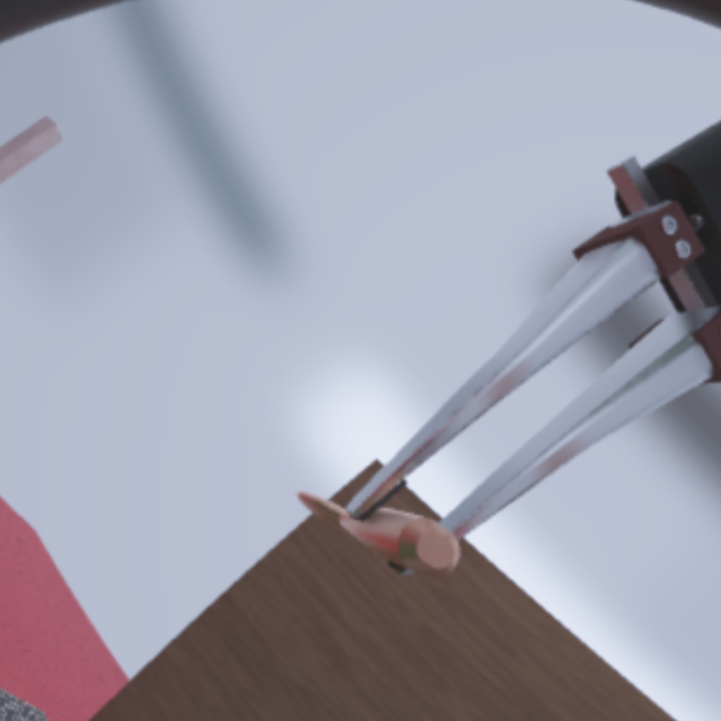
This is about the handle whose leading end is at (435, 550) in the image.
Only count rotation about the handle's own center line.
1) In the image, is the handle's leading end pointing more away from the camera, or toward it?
toward
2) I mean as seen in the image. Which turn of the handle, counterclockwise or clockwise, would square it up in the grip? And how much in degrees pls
18.2 degrees clockwise
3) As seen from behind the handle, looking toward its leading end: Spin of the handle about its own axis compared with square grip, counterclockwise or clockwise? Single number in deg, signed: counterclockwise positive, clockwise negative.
-18.2
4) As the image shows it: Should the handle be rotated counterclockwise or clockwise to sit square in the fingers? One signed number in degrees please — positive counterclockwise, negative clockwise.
-18.2
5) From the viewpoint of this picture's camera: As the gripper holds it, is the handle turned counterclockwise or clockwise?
counterclockwise
